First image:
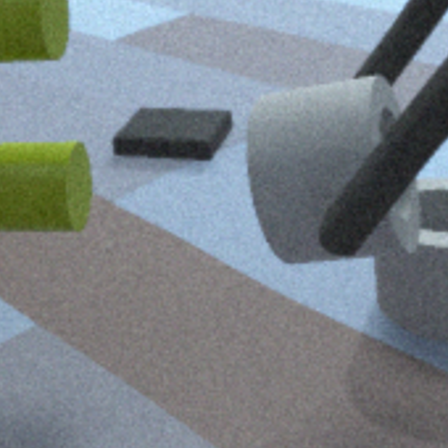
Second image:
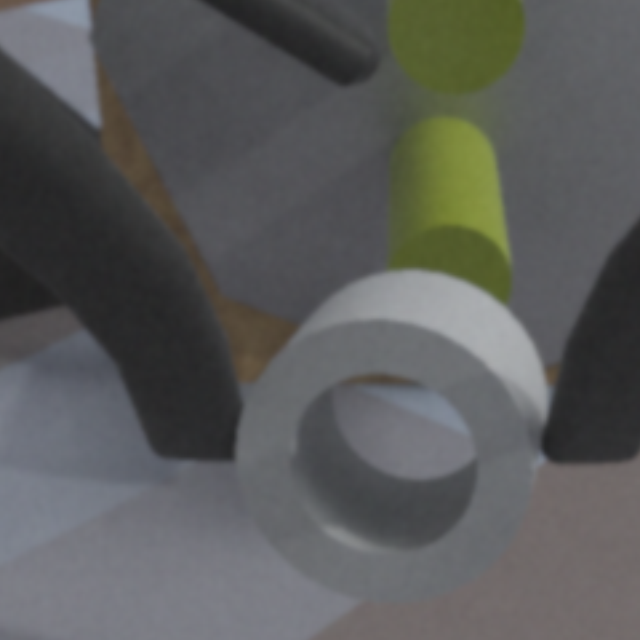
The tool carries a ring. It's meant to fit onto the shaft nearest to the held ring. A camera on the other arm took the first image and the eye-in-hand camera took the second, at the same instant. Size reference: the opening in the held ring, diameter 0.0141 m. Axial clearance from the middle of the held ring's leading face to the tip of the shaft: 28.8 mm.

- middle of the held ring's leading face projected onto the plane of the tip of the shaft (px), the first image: [70, 180]

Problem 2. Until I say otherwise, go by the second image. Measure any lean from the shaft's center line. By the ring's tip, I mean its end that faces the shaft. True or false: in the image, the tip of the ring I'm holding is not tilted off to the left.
True

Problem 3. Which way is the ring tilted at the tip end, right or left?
Right
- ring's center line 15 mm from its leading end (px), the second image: [384, 461]
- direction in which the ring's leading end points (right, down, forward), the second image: [0.14, -0.32, 0.94]
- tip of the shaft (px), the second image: [449, 283]
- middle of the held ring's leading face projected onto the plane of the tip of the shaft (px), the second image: [413, 257]
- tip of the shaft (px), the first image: [79, 186]

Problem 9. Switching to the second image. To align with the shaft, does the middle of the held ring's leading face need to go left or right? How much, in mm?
right, 3.6 mm
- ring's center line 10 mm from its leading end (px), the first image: [350, 168]

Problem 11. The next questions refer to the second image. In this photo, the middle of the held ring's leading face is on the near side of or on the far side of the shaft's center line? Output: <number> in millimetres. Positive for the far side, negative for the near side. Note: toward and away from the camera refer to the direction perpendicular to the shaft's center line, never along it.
-3.0

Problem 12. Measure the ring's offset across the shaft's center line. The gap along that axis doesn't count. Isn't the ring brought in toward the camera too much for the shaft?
Yes

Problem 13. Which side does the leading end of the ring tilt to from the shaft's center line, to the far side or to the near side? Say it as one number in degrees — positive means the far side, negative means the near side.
12.3

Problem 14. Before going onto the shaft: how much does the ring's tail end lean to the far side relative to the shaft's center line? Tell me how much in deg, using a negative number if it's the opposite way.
-12.3
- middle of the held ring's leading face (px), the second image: [415, 400]
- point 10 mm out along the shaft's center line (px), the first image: [147, 185]
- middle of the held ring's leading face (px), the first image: [277, 177]
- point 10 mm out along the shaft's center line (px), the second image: [452, 328]

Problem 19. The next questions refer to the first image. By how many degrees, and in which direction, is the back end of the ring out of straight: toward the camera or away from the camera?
13.6°, toward the camera

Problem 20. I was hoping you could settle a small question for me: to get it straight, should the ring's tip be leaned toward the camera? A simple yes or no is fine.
Yes
